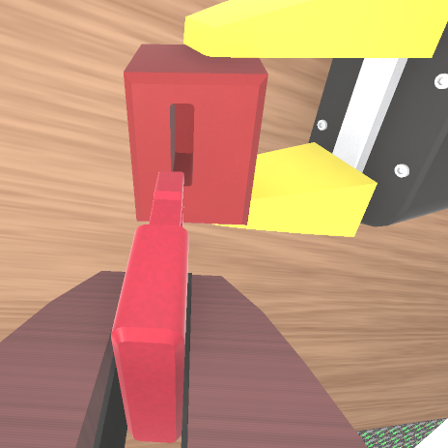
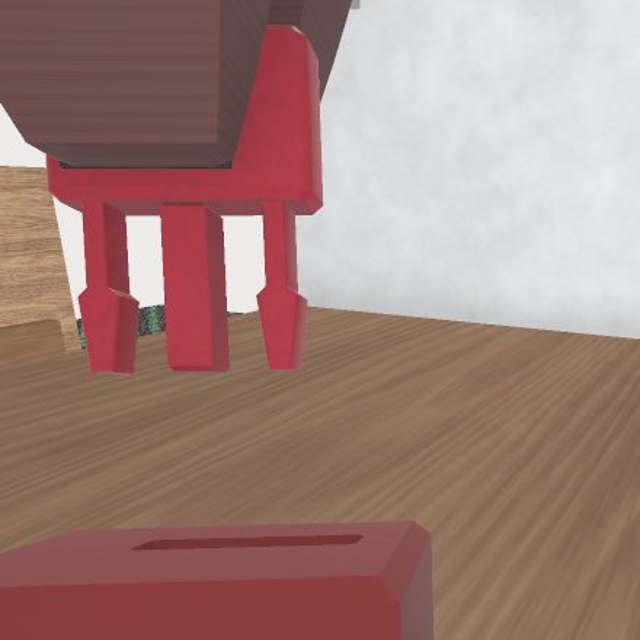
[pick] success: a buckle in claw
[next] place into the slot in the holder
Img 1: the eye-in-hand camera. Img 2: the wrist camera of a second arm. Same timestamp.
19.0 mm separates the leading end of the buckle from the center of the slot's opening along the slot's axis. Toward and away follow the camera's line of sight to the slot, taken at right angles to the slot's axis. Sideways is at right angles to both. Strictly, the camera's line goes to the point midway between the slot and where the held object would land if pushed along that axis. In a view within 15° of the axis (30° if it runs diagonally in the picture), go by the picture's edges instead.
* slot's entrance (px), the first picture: (181,147)
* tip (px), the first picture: (171,212)
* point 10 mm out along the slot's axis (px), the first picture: (179,169)
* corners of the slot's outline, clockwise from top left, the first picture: (169,103), (194,103), (192,186), (171,185)
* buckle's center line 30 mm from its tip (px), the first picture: (156,353)
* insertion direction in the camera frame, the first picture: [0.05, -0.52, 0.85]
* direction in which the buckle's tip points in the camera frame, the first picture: [0.05, -0.52, 0.85]
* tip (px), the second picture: (200,371)
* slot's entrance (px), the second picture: (251,542)
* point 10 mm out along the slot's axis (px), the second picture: (247,452)
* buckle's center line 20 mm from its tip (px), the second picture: (191,187)
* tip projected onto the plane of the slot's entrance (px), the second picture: (207,541)
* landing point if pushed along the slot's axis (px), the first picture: (177,164)

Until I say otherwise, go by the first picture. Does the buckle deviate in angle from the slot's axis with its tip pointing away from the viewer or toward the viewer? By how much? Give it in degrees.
0°

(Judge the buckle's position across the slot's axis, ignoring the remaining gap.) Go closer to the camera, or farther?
Closer.

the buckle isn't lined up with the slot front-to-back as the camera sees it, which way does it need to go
forward, toward the camera

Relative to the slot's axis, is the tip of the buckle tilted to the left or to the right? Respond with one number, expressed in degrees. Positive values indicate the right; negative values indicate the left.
0

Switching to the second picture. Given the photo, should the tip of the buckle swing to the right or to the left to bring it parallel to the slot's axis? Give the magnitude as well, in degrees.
0°

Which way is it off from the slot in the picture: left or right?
Left

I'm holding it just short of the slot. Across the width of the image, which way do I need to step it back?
To the right.
